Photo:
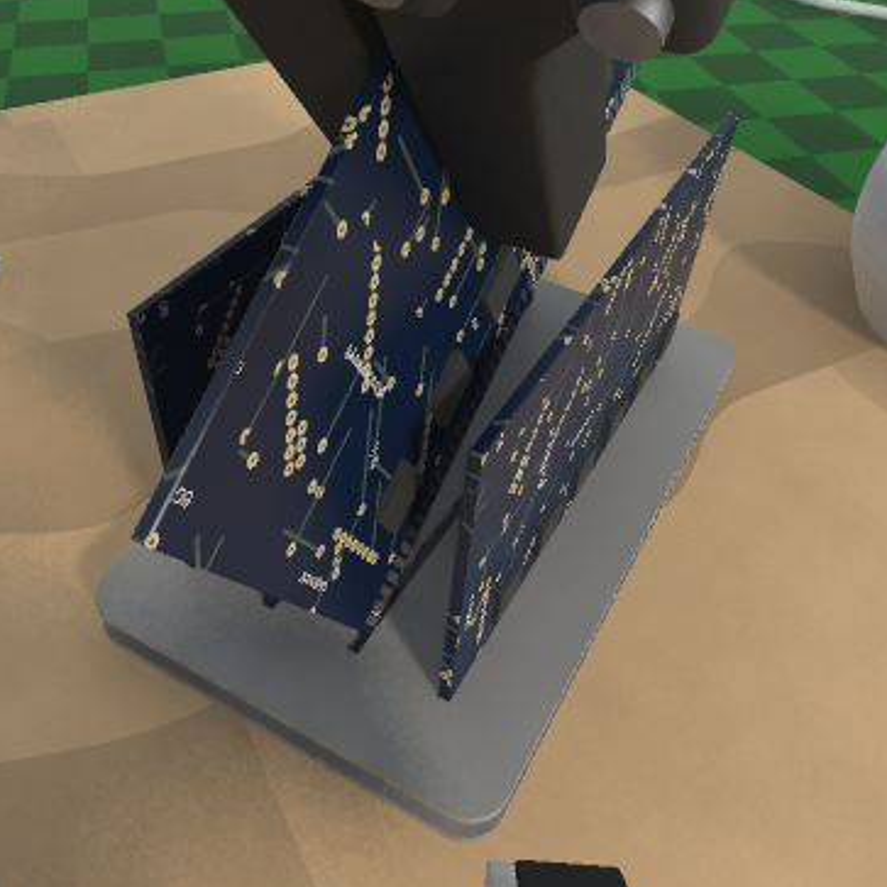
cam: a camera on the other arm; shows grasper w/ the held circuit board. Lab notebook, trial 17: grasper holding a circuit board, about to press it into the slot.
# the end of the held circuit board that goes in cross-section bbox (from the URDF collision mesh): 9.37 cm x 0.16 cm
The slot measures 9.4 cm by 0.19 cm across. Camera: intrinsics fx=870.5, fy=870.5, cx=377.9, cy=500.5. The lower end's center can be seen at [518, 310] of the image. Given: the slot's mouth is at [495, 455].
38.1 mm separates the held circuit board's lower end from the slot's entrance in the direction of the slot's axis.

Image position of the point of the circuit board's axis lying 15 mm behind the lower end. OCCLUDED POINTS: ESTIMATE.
[498, 250]
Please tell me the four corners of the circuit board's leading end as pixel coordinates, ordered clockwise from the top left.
[645, 30], [656, 31], [379, 618], [368, 613]
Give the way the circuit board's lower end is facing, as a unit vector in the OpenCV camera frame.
[0.30, 0.26, 0.92]
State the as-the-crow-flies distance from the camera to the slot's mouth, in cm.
15.3 cm
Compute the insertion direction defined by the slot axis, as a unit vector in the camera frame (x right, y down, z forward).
[-0.01, 0.68, 0.73]
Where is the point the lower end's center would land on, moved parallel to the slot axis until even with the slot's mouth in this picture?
[488, 505]
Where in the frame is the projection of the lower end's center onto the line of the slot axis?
[525, 262]
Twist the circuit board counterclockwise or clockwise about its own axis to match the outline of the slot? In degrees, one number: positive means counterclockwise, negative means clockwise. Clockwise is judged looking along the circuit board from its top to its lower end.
0
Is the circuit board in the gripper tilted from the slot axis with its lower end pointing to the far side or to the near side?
Far side
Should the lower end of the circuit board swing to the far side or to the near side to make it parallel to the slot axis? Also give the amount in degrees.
Near side, 30°
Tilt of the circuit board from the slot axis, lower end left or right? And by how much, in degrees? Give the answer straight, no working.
Right, 13°
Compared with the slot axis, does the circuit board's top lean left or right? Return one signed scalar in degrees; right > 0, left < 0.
-13
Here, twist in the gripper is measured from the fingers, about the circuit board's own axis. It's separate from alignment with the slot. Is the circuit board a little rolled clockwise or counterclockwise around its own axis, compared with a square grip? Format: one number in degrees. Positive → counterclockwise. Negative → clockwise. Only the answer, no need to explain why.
1
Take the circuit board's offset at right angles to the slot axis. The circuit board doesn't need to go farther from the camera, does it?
Yes, it does.
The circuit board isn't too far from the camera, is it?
No, it isn't.
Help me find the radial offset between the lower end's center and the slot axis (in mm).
12.1 mm
